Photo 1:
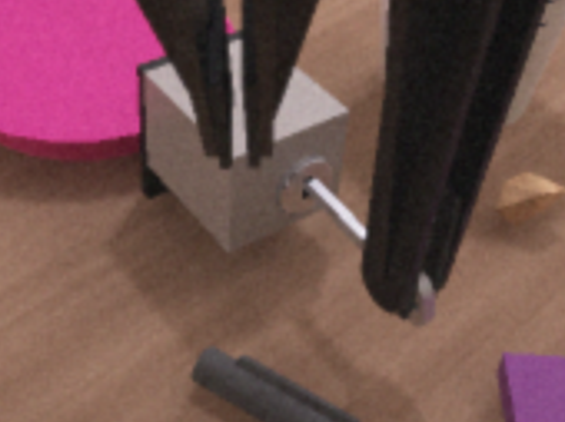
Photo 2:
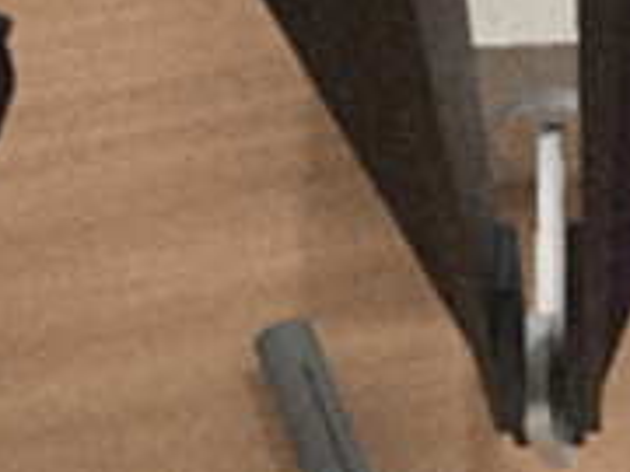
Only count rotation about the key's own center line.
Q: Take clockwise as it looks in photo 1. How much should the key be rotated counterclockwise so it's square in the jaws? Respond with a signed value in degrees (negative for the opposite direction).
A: -10.6
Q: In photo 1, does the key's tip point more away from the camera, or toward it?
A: Away
